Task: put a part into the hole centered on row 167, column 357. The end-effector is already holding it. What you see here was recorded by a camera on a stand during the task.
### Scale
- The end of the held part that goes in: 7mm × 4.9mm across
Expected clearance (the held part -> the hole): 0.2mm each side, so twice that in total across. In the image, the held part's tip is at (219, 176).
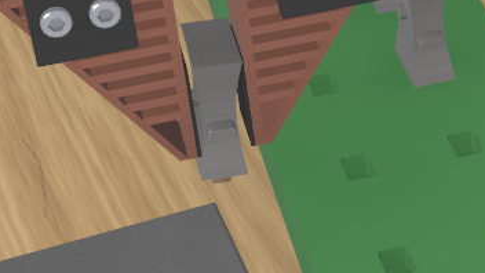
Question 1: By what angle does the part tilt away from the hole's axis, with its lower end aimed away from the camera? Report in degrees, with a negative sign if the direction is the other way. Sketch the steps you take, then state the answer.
Lower end at (219, 176)
20 mm back along its center line: (213, 84)
If it were straight, that would be at (205, 86)
The difference has a component of 0.9 px away from the camera
At about 3.11 px/mm, that's 0.9 / 3.11 = 0.3 mm
Its top leans asin(0.3 / 20) = 1° that way, so its lower end points toward the camera
Answer: -1
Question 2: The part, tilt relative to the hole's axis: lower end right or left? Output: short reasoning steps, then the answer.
Lower end at (219, 176)
20 mm back along its center line: (213, 84)
If it were straight, that would be at (205, 86)
The difference has a component of 8.6 px right
At about 5.65 px/mm, that's 8.6 / 5.65 = 1.5 mm
Its top leans asin(1.5 / 20) = 4° that way, so its lower end points left
Answer: Left
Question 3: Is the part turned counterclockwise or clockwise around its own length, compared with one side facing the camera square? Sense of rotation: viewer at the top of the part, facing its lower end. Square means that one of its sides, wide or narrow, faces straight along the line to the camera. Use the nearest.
Counterclockwise
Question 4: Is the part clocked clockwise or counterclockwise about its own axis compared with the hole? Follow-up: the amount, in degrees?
1° clockwise
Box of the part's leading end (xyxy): [209, 168, 229, 184]
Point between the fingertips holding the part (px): (221, 133)
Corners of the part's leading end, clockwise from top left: (209, 170), (225, 168), (229, 181), (213, 184)
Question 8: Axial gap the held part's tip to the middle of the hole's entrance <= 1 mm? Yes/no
Yes
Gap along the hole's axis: 0.3 mm
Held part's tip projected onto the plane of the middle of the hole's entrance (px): (219, 177)
